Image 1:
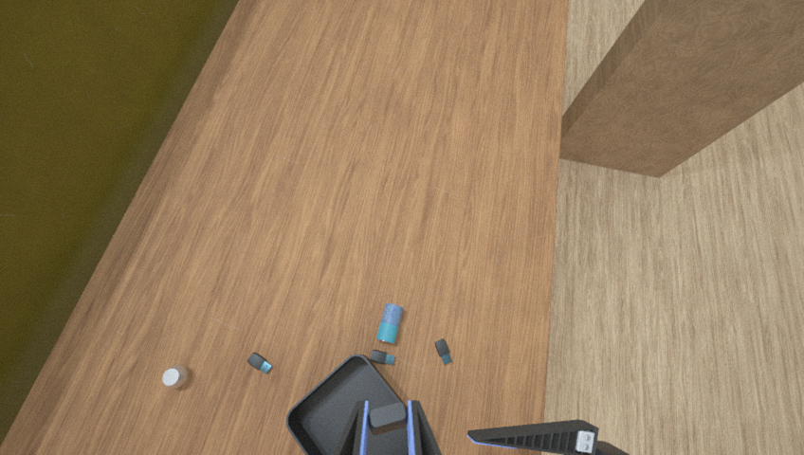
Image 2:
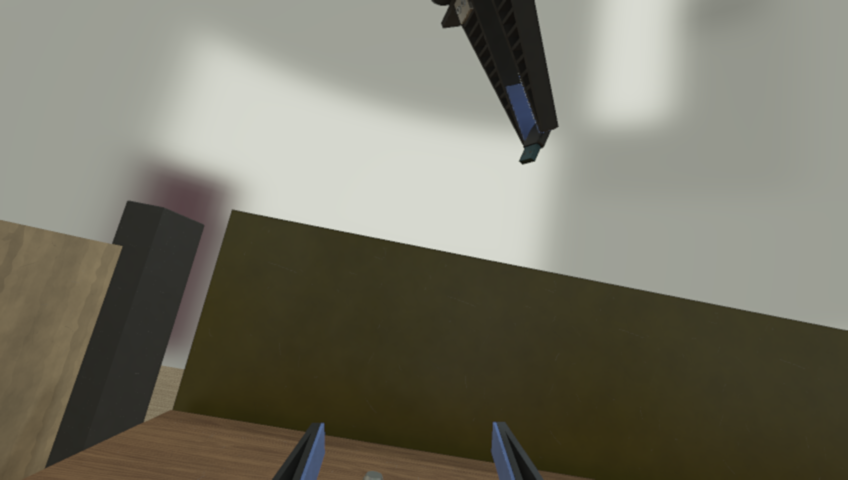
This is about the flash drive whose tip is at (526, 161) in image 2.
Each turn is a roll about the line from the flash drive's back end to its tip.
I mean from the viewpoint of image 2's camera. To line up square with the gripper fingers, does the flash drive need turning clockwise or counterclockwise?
Counterclockwise
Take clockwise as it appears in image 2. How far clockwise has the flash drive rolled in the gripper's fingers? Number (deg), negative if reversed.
13.6
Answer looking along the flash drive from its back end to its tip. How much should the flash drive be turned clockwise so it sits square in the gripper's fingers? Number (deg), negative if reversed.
13.6
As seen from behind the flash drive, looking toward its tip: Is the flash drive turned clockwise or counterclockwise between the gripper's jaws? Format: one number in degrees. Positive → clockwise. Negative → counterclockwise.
-13.6
